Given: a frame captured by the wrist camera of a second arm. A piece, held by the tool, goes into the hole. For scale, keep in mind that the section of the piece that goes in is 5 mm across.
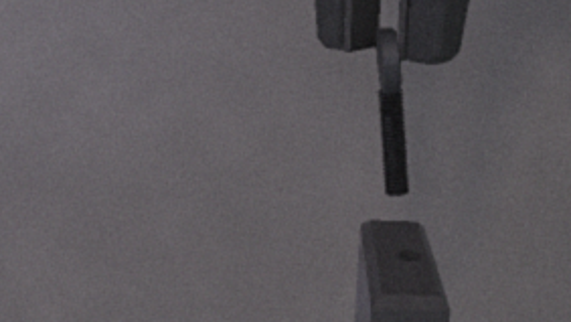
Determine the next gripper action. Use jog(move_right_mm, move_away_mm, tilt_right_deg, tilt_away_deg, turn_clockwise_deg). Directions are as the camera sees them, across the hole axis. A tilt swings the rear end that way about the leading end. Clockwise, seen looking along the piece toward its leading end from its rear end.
jog(3.7, 7.5, 8, -4, 0)

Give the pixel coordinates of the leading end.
(396, 193)

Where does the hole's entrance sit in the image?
(409, 255)

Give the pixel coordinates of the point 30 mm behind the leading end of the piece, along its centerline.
(386, 41)

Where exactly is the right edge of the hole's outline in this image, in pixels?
(421, 257)

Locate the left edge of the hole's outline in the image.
(396, 254)

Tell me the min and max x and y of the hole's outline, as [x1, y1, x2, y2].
[396, 250, 421, 261]

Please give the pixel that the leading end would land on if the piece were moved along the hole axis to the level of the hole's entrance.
(390, 269)
